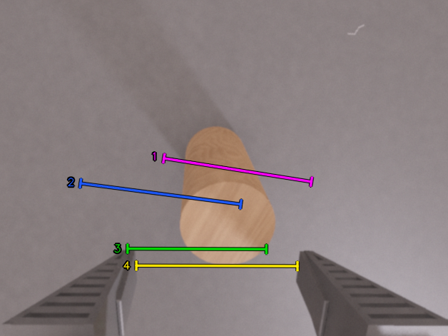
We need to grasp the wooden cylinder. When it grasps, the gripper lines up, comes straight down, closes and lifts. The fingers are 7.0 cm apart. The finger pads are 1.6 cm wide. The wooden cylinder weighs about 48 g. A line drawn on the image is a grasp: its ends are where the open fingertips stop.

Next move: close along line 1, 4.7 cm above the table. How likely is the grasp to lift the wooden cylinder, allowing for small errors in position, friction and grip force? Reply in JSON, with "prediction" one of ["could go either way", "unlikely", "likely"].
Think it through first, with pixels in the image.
Open fingertips: (163, 158) and (311, 181)
Way in: clear.
The fingers overlap it by 3.3 cm from their tips.
Width at the pads: 3.4 cm
Once gripped, the pads press on it about 10° from head-on.
Weight: about 48 g
Center of mass: (220, 182), 1.2 cm horizontally from the middle of where it's gripped
The pads can hold that.
Answer: {"prediction": "likely"}
